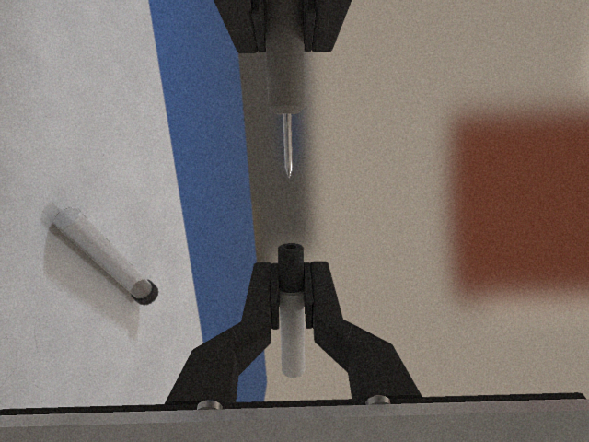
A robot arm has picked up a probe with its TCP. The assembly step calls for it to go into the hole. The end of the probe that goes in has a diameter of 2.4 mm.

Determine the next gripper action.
It's lined up and straight, so push it straight in.
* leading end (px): [289, 178]
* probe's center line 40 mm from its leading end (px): [284, 39]
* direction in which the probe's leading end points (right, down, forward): [0.03, 0.97, 0.26]
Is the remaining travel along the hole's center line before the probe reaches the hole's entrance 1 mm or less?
no
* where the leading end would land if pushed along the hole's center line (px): [290, 246]
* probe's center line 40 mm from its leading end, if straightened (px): [286, 39]
